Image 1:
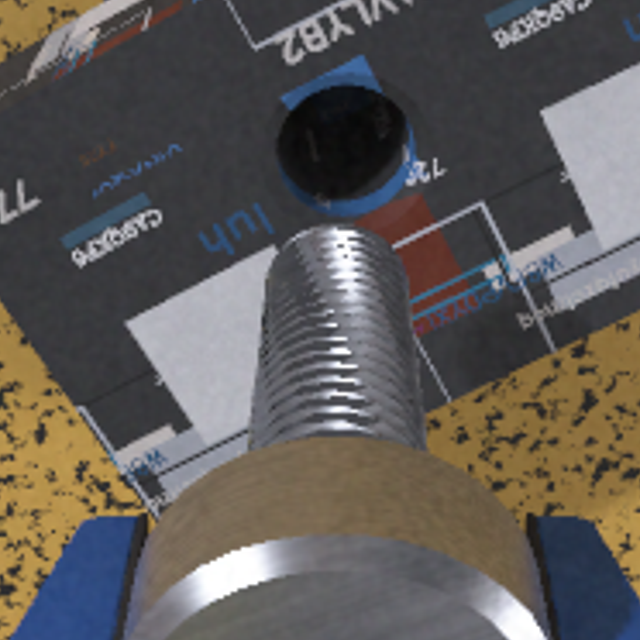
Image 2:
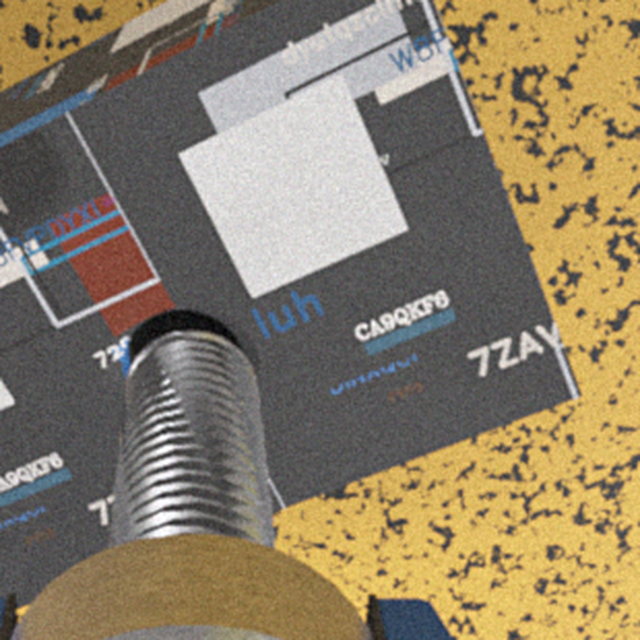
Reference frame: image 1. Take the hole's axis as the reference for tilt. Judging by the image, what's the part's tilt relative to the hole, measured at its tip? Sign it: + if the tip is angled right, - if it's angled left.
4.9°
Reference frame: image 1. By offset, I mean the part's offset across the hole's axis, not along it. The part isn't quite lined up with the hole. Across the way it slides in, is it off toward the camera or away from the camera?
away
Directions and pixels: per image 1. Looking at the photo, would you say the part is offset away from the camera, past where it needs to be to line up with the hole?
Yes
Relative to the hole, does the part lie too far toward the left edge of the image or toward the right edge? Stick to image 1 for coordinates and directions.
It lies too far toward the left edge.
